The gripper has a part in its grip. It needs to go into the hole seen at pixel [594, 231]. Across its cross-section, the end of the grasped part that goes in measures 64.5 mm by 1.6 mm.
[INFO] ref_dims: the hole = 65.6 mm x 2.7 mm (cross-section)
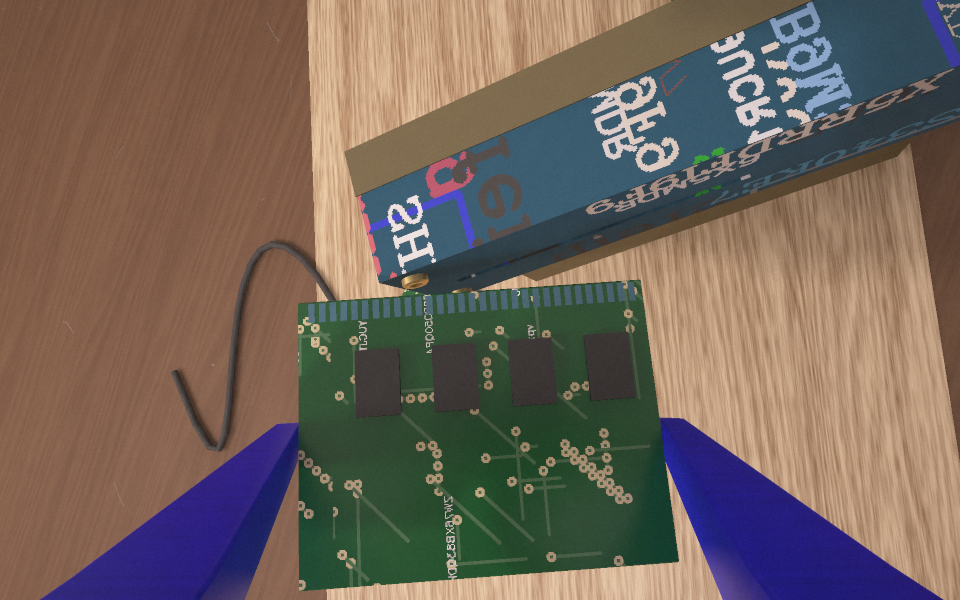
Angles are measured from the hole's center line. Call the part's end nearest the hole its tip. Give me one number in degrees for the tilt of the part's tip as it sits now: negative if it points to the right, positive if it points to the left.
-11°
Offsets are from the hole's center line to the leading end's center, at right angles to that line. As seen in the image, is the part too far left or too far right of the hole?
Too far left
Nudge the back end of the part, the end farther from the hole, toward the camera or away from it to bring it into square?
Away from it
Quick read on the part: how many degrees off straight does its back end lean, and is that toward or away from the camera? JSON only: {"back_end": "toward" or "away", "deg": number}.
{"back_end": "toward", "deg": 4}
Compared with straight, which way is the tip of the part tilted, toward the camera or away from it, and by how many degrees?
Away from the camera, 4°
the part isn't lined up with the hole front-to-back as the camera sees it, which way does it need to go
back, away from the camera
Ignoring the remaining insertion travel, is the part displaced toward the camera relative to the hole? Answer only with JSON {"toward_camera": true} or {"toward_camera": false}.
{"toward_camera": true}
